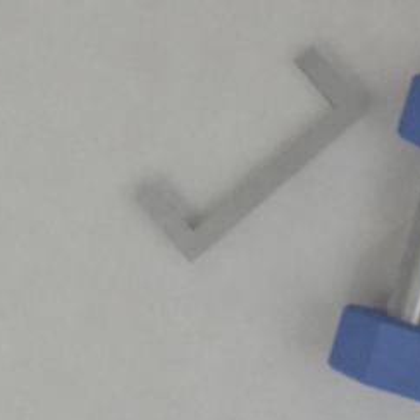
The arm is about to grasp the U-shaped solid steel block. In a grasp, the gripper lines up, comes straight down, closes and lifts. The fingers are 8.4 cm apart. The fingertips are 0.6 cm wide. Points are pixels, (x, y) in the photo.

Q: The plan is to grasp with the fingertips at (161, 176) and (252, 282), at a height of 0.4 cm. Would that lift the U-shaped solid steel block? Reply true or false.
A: true
